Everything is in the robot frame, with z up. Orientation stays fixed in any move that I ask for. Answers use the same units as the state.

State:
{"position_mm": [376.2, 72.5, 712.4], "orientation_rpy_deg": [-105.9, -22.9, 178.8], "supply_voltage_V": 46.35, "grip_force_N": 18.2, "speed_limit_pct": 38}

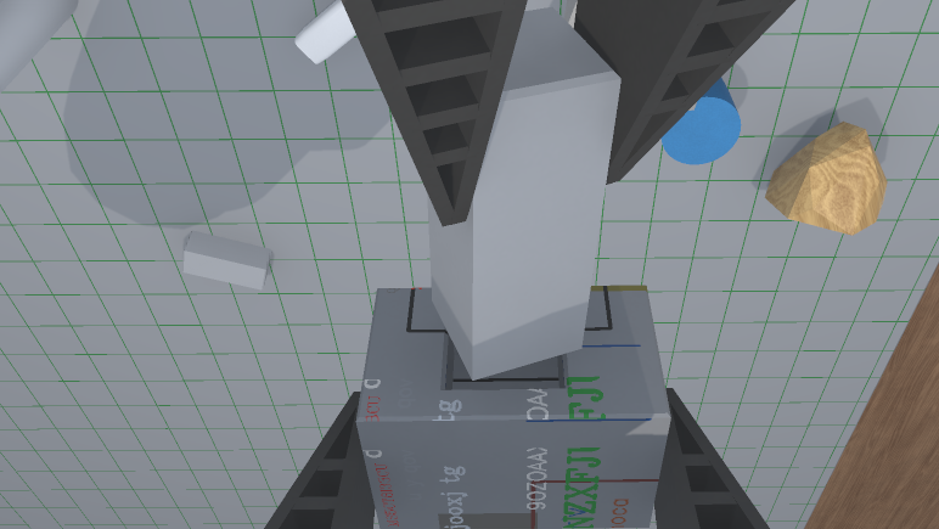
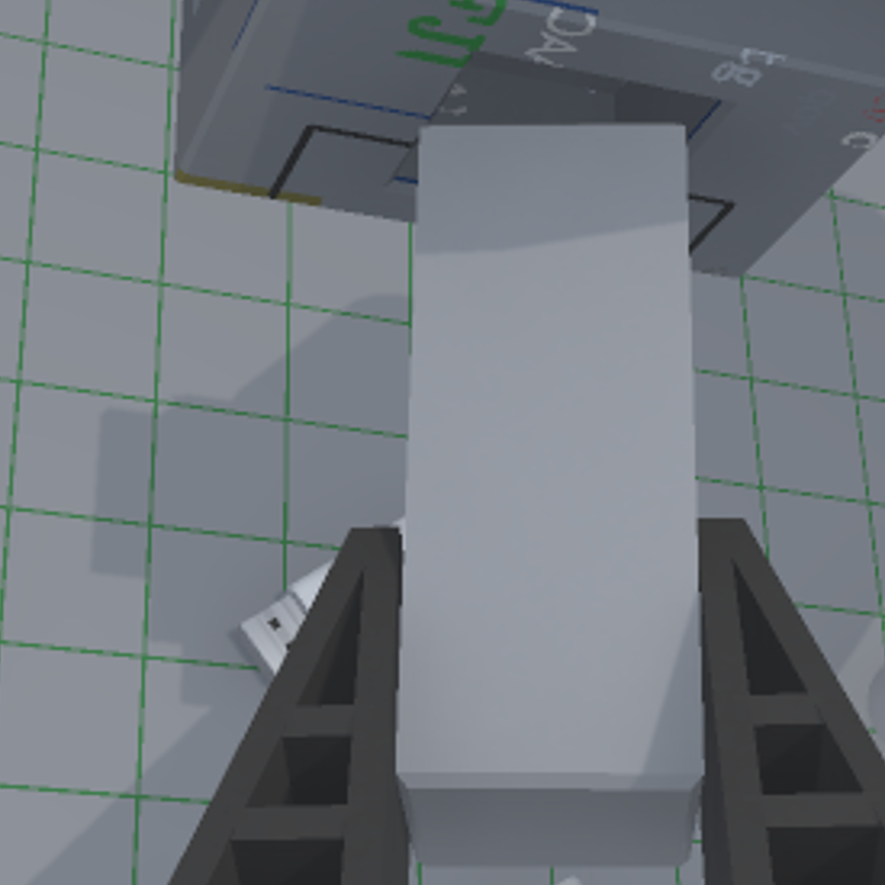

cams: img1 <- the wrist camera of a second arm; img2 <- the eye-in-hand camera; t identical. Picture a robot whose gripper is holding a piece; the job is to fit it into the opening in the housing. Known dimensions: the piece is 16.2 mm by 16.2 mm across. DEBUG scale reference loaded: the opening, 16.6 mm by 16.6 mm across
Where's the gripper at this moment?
[376.2, 72.5, 712.4]
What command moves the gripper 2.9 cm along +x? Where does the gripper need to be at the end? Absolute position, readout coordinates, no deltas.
[405.2, 72.5, 712.4]
